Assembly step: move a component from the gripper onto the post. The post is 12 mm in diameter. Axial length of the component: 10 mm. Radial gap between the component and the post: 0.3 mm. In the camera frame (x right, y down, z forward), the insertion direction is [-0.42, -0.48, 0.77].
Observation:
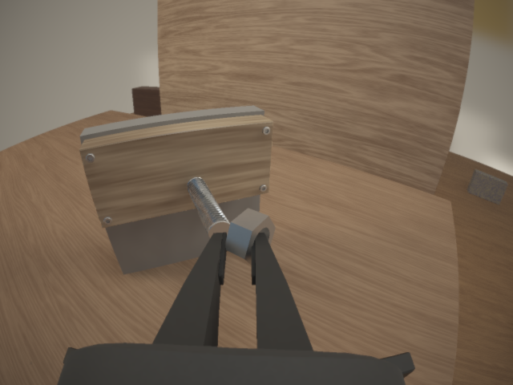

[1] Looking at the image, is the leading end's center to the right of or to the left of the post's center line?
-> right
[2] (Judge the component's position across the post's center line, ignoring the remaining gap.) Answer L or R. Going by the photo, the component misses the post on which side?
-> R
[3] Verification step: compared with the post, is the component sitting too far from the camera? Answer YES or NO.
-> NO
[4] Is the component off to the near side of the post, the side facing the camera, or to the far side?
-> near
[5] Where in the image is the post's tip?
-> (220, 231)
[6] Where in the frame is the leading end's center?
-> (240, 233)
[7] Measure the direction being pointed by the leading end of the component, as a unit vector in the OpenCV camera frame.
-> [-0.83, -0.28, 0.49]
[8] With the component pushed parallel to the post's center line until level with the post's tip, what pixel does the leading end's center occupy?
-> (228, 214)
